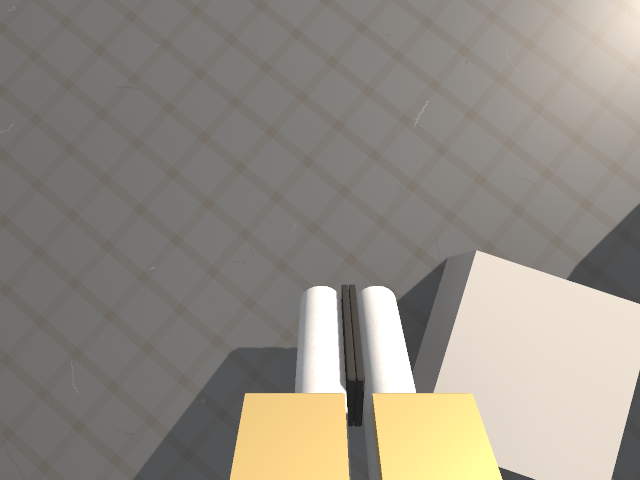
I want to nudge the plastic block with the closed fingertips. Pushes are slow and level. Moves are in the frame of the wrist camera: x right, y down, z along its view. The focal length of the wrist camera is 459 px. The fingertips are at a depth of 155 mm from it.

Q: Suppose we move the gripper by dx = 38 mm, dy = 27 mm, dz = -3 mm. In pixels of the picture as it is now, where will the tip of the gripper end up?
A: (462, 390)

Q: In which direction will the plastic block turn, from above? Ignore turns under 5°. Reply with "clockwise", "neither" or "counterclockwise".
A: counterclockwise

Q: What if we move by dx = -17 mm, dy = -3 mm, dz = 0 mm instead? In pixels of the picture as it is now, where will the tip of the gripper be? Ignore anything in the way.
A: (298, 297)
